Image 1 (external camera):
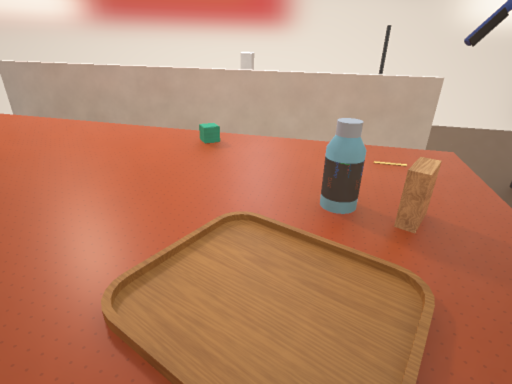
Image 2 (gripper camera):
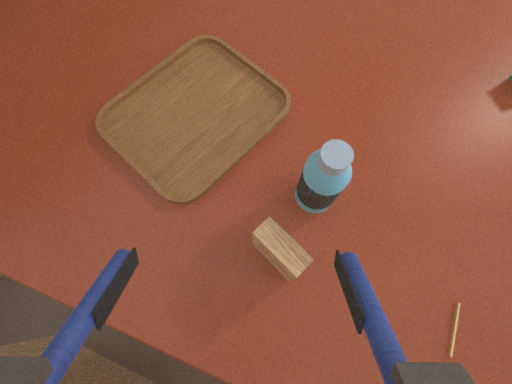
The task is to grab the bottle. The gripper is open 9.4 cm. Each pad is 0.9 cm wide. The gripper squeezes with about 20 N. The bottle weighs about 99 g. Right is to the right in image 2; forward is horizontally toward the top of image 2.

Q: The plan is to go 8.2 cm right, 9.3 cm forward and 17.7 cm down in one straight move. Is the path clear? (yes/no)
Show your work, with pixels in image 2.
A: Path of the gripper's tip: [236, 256] to [319, 194]
Height above the table: 18.5 cm to 0.8 cm
After 16.9 cm, a finger hits the tall block at [264, 221].
Answer: no
